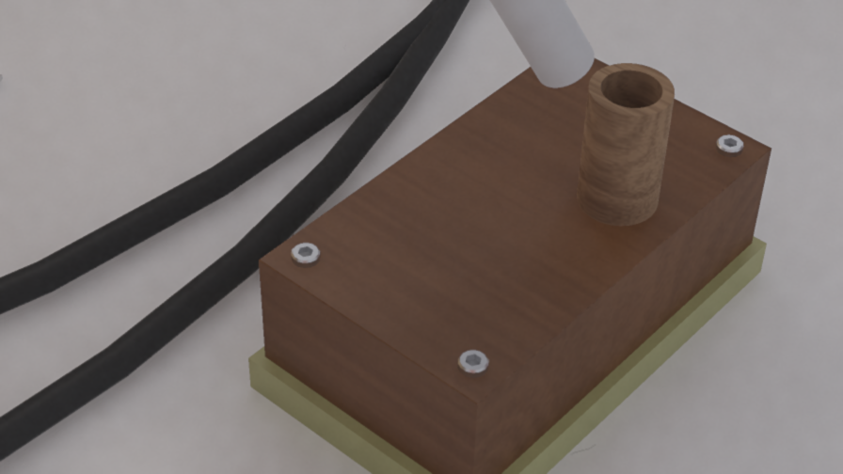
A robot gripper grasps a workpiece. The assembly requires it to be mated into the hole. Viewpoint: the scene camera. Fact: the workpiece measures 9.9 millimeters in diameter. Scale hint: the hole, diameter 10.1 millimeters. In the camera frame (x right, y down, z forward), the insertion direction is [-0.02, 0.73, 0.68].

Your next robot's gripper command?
Swing the workpiece's rear end 27° right and 11° to the far side, pivoting on its leading end. Shift the workpiece 11.0 mm right and 2.5 mm to the far side. Then guide it straight in.
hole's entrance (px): (631, 88)
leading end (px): (565, 64)
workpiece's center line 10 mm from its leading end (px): (540, 22)
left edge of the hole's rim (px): (600, 85)
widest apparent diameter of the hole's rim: 62 px
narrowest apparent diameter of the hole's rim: 37 px
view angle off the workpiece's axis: 50°
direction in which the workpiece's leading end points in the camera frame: [0.45, 0.59, 0.68]
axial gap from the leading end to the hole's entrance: 5.5 mm
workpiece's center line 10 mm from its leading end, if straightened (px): (570, 12)
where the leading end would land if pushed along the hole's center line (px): (563, 91)
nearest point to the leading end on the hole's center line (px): (635, 61)
